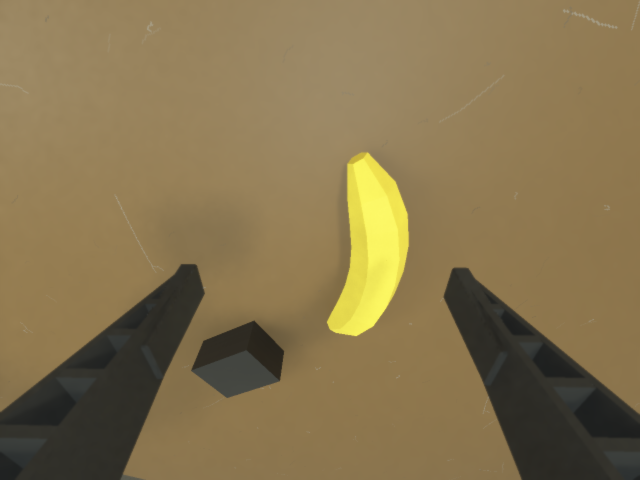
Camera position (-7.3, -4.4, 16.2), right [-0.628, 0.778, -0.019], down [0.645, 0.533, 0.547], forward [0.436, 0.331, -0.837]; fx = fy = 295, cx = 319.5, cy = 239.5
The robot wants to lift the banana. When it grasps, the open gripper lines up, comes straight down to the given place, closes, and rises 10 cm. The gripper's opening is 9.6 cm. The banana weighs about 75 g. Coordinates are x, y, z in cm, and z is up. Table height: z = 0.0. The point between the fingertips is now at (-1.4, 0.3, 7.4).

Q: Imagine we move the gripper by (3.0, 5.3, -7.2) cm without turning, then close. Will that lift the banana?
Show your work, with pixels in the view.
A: Open fingertips: (287, 274) and (425, 276)
Their height above the table: 0.3 cm
Way in: clear.
The fingers overlap it by 2.7 cm from their tips.
Width at the pads: 3.8 cm
Once gripped, the pads press on it about 10° from head-on.
Weight: about 75 g
Center of mass: (369, 267), 1.7 cm horizontally from the middle of where it's gripped
The pads can hold that.
Answer: Yes

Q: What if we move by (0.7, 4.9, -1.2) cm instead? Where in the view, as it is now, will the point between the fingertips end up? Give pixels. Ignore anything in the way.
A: (391, 322)

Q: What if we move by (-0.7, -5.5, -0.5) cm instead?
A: (210, 178)

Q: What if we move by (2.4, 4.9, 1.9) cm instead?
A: (375, 398)

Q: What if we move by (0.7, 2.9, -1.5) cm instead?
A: (361, 299)

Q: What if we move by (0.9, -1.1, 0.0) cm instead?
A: (288, 280)

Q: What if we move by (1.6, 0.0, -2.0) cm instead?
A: (303, 271)

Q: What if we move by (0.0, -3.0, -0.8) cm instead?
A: (262, 228)
